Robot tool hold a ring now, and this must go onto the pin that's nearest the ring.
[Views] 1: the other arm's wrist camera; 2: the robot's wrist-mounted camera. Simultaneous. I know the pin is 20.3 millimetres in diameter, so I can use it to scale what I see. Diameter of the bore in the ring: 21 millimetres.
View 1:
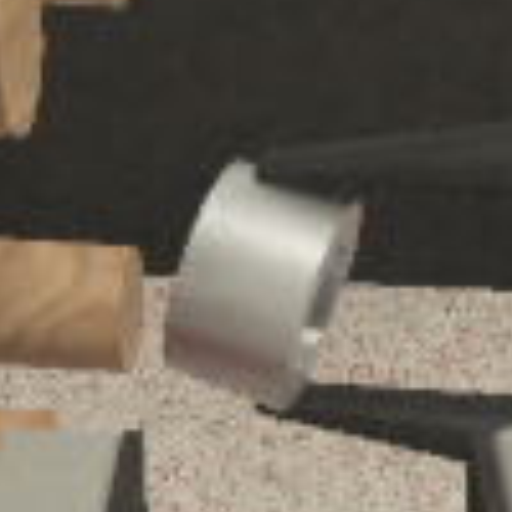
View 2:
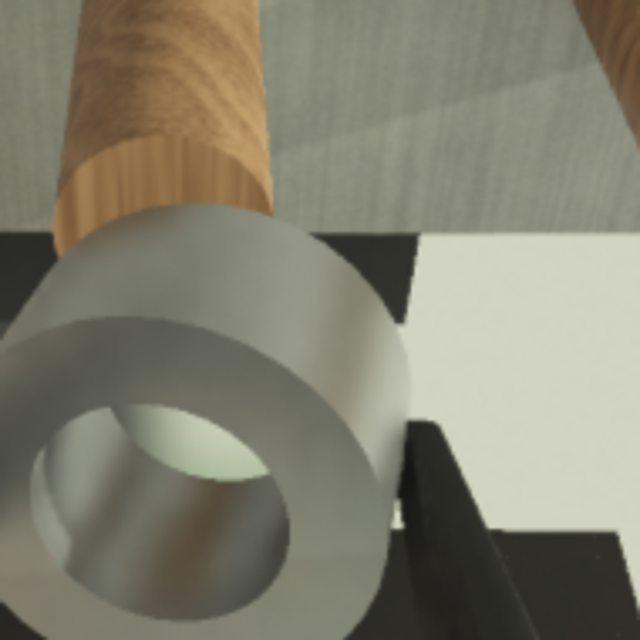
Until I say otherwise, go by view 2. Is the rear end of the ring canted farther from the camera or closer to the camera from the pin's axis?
closer

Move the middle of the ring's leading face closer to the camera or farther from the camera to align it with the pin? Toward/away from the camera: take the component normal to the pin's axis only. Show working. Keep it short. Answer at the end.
View 2: leading end at (212, 384), pin at (163, 232)
View 1: leading end at (204, 265), pin at (132, 310)
Let g be the gap along the axis, d the offset away from view 2's camera, and s the offset to the right in view 2
s ≈ 4.5 mm
In view 2 it looks 13.6 mm out along the axis: 0.58 g + 0.81 d - 0.03 s = 13.6
In view 1 it looks 11.4 mm out along the axis: 0.98 g + 0.17 d - 0.08 s = 11.4
Solving: g = 10.3 mm, d = 9.6 mm
Answer: closer

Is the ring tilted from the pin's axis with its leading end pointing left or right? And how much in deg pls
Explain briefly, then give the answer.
Leading end at (212, 384)
20 mm back along its center line: (158, 515)
If it were straight, that would be at (214, 552)
The difference has a component of 56.8 px left
At about 12.65 px/mm, that's 56.8 / 12.65 = 4.5 mm
Its rear end leans asin(4.5 / 20) = 13° that way, so its leading end points right
Answer: right, 13 degrees
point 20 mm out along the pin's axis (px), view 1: (255, 318)
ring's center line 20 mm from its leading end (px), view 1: (319, 307)
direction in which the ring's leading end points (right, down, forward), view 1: [-0.93, -0.35, 0.11]
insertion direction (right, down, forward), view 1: [-0.99, -0.08, 0.09]
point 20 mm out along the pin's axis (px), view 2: (159, 377)
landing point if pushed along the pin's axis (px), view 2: (210, 312)
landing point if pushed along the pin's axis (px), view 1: (142, 261)

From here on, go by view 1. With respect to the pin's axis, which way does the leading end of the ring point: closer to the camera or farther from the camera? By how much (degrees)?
farther, 4 degrees

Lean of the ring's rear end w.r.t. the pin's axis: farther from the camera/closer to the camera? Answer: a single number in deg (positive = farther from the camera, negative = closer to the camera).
-4

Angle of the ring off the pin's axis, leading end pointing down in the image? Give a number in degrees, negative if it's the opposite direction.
-16

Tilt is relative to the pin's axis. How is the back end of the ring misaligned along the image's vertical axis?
Tilted down
